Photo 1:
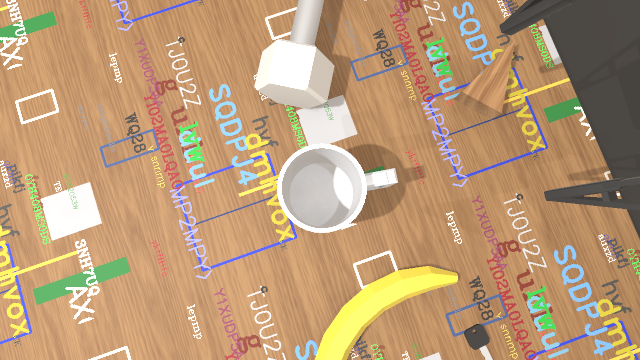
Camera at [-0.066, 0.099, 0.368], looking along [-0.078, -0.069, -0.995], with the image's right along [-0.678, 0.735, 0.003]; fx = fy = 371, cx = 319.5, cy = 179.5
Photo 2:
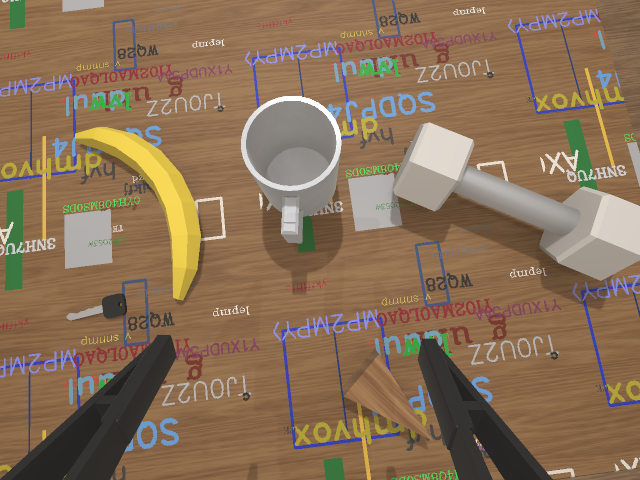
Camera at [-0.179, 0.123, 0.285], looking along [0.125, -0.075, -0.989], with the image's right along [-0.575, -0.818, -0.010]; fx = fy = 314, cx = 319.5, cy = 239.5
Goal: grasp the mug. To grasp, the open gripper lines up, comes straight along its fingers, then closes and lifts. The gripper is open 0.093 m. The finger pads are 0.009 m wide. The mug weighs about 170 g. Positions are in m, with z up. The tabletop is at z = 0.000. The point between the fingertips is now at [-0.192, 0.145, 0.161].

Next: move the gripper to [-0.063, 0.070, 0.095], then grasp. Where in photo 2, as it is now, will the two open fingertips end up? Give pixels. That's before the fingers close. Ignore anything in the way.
[216, 92] and [358, 93]

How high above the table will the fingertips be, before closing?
0.095 m

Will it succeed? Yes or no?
No
